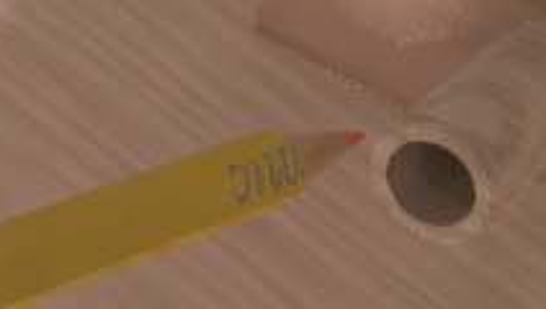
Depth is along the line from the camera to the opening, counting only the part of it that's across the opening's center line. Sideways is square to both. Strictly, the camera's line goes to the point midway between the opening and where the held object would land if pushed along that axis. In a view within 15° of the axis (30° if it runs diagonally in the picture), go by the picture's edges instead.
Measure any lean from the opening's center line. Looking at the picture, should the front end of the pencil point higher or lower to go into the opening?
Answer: higher
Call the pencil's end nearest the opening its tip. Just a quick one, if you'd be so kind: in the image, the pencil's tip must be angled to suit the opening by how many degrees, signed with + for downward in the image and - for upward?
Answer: -10°
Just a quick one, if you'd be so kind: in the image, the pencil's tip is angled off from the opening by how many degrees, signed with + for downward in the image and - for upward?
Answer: +10°
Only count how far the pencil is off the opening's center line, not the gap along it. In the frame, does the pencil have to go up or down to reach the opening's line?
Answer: It has to go down in the frame.
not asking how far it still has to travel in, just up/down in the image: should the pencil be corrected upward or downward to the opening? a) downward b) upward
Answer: a
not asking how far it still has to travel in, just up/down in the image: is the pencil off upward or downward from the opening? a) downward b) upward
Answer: b
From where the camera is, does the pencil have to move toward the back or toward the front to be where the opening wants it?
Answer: front
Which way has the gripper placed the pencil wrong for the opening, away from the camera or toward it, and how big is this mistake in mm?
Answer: Away from the camera, 1 mm.
